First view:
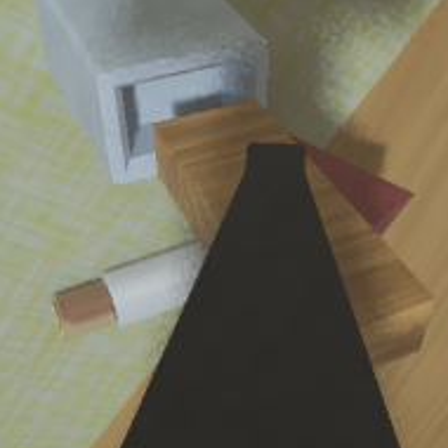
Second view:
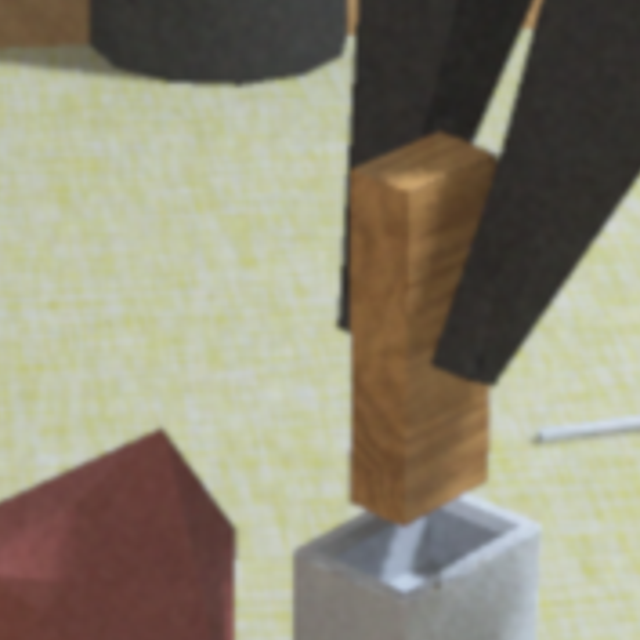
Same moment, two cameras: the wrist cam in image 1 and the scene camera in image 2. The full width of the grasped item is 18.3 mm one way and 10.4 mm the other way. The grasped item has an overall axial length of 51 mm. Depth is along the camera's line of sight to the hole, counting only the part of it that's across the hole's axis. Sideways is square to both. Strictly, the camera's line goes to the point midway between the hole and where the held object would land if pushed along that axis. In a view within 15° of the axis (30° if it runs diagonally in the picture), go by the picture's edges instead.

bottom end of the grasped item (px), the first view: (206, 136)
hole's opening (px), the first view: (189, 114)
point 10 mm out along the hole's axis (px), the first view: (212, 145)
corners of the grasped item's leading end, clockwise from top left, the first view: (152, 122), (255, 97), (254, 149), (157, 175)
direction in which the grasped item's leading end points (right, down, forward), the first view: [-0.45, -0.64, 0.62]
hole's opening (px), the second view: (418, 537)
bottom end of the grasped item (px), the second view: (419, 492)
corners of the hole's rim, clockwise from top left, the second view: (329, 549), (431, 494), (505, 525), (404, 583)
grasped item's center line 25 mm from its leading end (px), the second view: (421, 334)
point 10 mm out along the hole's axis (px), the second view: (419, 476)
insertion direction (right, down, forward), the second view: [-0.05, 0.89, 0.45]
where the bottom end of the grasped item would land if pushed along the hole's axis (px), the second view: (418, 537)
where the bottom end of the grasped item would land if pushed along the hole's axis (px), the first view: (189, 114)
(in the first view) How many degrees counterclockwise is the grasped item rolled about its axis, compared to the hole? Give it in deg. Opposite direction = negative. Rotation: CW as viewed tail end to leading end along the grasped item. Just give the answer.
0
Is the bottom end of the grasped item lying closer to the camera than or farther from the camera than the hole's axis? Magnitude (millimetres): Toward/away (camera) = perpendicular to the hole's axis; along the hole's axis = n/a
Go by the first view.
0.1 mm closer
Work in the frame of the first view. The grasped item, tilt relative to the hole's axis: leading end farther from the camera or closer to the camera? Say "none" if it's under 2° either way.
none
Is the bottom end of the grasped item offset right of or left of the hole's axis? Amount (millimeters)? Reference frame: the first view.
0.0 mm
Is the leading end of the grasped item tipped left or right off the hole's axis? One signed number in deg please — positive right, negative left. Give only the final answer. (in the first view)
0
